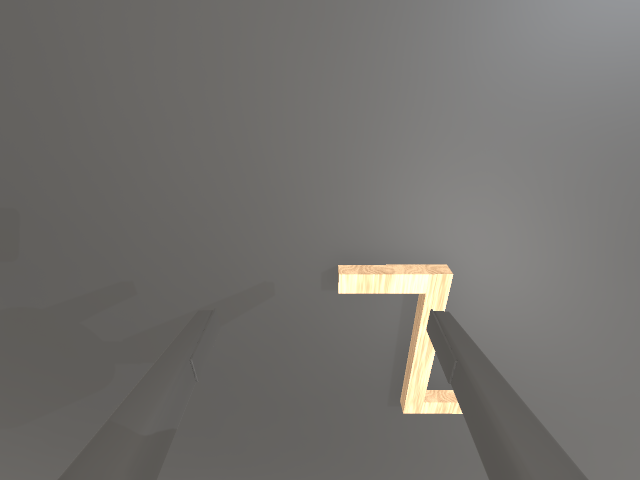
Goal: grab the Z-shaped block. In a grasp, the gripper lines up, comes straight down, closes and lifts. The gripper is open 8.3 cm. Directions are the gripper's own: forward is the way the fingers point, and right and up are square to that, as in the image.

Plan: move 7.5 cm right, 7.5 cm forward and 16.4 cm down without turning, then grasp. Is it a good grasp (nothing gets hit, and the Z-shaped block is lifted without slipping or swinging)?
No

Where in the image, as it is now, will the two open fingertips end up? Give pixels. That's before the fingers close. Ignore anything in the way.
(361, 403) and (457, 404)

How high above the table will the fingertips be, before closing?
0.3 cm

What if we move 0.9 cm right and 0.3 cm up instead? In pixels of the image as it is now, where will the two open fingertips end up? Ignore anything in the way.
(239, 312) and (452, 313)
